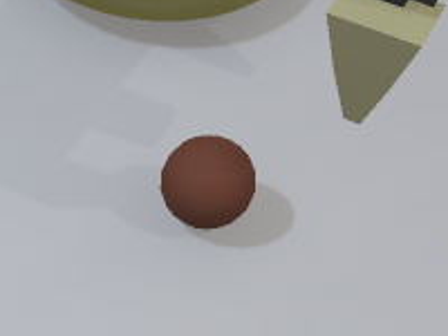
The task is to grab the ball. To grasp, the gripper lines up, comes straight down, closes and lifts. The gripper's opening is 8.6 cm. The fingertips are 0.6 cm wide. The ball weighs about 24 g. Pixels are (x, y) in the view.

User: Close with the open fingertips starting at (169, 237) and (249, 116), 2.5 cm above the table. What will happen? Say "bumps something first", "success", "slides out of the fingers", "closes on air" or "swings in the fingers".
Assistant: success
